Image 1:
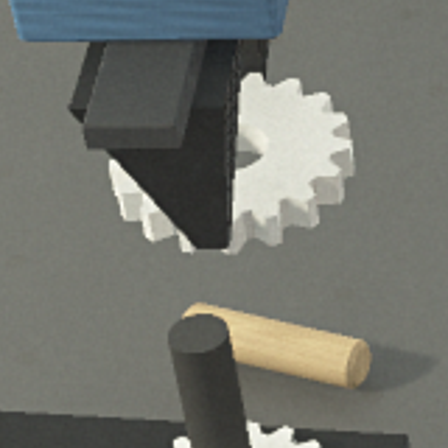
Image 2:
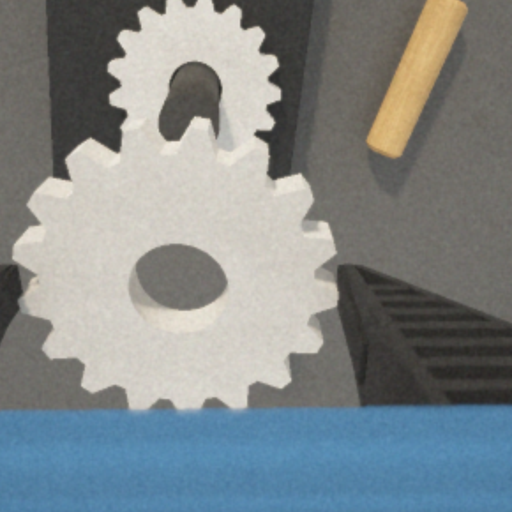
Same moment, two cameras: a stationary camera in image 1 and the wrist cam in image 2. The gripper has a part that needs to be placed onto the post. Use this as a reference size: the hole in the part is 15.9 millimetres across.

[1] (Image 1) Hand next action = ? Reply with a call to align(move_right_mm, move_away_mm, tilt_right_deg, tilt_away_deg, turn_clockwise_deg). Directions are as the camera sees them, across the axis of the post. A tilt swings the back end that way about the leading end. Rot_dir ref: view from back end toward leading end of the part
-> align(-14.4, 4.0, 0, 3, 0)
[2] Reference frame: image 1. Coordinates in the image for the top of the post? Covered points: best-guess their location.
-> x=198, y=333
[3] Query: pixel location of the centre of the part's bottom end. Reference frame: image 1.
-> x=235, y=174
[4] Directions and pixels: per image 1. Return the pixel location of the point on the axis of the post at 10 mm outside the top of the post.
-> x=191, y=299
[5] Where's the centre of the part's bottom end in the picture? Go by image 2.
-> x=183, y=269
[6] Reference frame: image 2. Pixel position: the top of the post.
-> x=189, y=125
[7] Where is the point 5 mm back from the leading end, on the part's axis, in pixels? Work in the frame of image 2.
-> x=180, y=282
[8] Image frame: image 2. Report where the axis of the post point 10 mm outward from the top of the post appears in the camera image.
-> x=187, y=135
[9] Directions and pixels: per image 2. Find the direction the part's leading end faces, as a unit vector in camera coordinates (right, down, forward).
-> [-0.04, -0.47, 0.88]
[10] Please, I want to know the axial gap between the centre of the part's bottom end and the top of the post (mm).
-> 44.8 mm
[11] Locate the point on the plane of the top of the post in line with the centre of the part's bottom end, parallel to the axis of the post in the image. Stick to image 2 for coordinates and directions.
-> x=192, y=190
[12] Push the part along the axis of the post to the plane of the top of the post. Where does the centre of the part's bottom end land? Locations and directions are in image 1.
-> x=264, y=332
